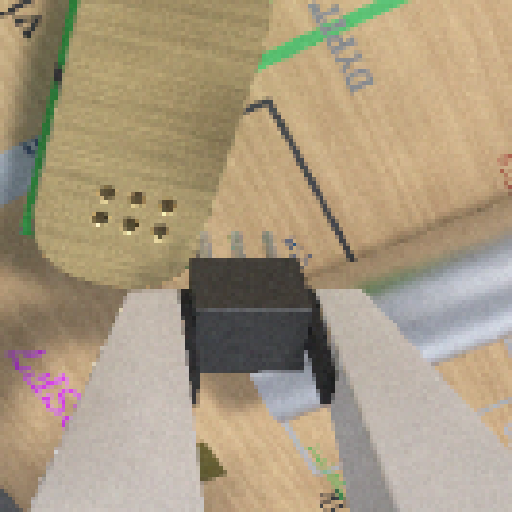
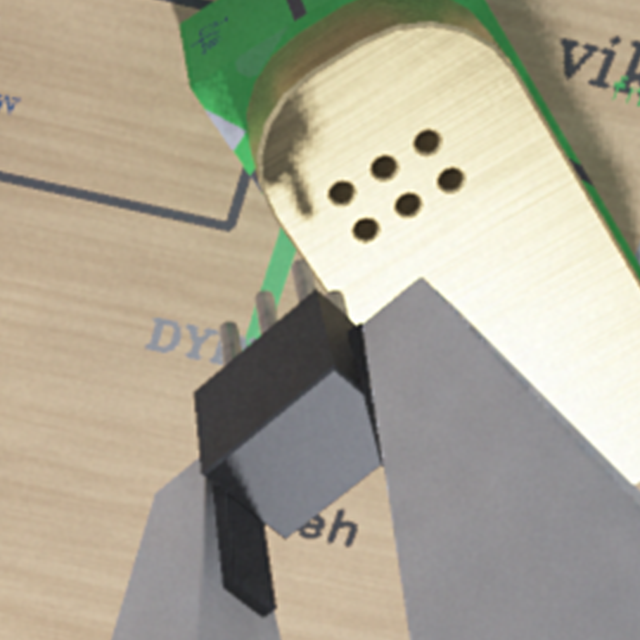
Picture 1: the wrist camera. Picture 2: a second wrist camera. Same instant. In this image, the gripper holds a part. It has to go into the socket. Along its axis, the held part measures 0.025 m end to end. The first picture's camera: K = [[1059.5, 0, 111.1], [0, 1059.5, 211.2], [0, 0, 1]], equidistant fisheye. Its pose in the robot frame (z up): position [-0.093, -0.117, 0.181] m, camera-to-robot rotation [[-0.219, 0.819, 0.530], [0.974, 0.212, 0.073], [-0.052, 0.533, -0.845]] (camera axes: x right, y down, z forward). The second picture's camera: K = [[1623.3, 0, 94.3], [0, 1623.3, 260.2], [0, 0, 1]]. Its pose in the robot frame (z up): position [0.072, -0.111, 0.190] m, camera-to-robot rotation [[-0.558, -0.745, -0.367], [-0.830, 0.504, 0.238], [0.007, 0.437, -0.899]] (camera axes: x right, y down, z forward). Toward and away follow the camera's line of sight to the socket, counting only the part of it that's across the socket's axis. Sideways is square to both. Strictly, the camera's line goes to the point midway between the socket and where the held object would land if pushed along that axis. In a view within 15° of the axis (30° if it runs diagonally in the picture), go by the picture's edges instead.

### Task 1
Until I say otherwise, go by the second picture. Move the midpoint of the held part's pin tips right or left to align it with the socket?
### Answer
right
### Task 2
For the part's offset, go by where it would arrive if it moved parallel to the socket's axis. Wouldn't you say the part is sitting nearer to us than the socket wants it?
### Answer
No
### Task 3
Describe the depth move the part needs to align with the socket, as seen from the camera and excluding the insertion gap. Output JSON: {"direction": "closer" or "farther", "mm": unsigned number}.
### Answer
{"direction": "closer", "mm": 6}
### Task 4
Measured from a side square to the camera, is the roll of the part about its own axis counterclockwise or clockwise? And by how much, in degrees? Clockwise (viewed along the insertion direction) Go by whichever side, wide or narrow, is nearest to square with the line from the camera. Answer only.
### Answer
counterclockwise, 34°
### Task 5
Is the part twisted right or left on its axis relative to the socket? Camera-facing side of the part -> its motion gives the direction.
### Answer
left
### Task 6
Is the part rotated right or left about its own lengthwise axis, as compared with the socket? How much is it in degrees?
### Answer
left, 13°
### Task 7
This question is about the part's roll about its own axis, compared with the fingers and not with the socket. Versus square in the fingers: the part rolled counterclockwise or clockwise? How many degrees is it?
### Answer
0°
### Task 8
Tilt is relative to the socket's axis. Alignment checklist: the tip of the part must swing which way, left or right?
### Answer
left
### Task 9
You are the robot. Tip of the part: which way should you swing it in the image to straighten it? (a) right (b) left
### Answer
b
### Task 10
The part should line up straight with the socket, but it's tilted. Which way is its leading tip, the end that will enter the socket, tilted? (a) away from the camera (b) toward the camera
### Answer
b
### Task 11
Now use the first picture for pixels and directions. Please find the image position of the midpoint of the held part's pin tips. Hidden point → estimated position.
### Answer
(234, 249)
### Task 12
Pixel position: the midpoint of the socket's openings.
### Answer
(133, 213)
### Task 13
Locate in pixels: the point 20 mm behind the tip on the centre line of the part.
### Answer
(248, 323)
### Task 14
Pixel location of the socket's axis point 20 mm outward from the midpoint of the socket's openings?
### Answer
(128, 285)
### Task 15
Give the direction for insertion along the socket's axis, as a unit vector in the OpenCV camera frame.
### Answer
[0.05, -0.53, 0.84]
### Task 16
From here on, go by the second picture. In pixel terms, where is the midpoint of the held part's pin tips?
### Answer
(281, 313)
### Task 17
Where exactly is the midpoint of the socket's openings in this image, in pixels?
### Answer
(396, 187)
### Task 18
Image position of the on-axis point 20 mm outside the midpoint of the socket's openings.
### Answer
(434, 272)
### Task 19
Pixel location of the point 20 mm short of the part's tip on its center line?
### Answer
(303, 427)
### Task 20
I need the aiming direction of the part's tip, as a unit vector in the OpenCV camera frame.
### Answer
[0.00, -0.50, 0.87]
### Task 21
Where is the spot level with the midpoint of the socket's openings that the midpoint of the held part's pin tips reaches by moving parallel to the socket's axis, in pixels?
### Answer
(273, 280)
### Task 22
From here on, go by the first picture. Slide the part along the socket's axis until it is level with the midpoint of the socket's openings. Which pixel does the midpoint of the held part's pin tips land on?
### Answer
(232, 223)
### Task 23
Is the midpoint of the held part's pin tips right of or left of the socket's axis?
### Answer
right
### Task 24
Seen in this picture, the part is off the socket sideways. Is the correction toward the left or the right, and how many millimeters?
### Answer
Toward the left, 16 mm
